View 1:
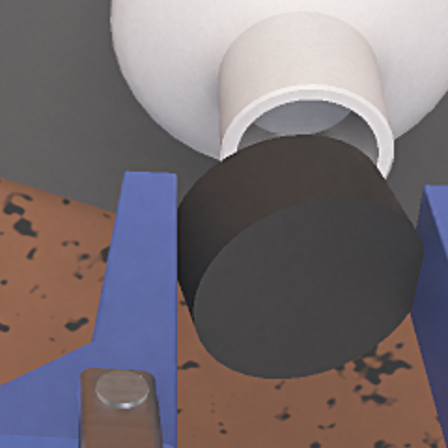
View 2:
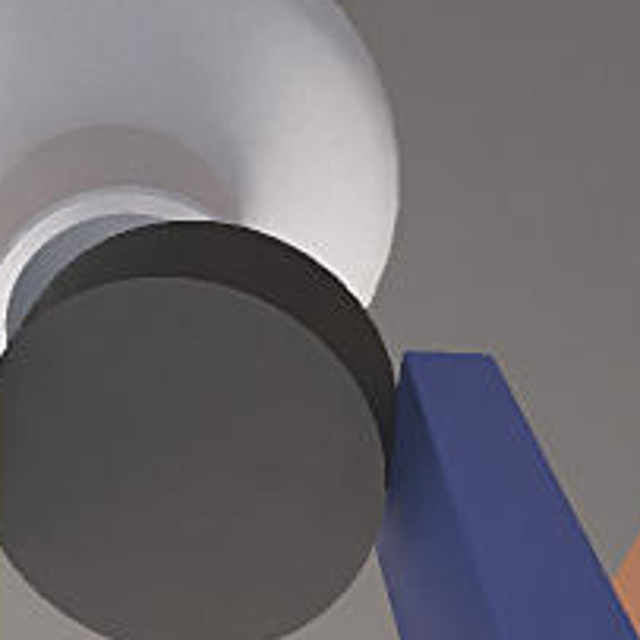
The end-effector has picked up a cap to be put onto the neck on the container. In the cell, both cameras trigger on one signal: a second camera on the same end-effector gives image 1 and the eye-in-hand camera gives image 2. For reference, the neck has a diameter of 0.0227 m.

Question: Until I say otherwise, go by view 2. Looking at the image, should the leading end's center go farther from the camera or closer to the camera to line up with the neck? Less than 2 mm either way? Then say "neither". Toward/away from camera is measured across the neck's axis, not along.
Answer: neither
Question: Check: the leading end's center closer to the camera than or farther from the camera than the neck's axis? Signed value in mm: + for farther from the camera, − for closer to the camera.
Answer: 1.4
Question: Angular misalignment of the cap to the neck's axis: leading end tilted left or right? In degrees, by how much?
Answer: right, 13.9 degrees
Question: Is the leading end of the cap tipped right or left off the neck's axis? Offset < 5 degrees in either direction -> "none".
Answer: right
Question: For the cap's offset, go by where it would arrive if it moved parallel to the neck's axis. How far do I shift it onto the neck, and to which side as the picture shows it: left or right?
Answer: 4.4 mm to the left
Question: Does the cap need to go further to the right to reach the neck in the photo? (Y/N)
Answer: N
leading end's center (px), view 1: (278, 225)
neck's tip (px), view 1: (306, 157)
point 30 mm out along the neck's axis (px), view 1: (326, 318)
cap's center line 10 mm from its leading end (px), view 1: (303, 279)
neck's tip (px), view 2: (123, 325)
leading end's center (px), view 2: (200, 401)
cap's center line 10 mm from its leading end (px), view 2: (178, 457)
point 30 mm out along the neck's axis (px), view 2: (154, 488)
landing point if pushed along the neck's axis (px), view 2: (181, 330)
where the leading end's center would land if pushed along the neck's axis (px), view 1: (272, 154)
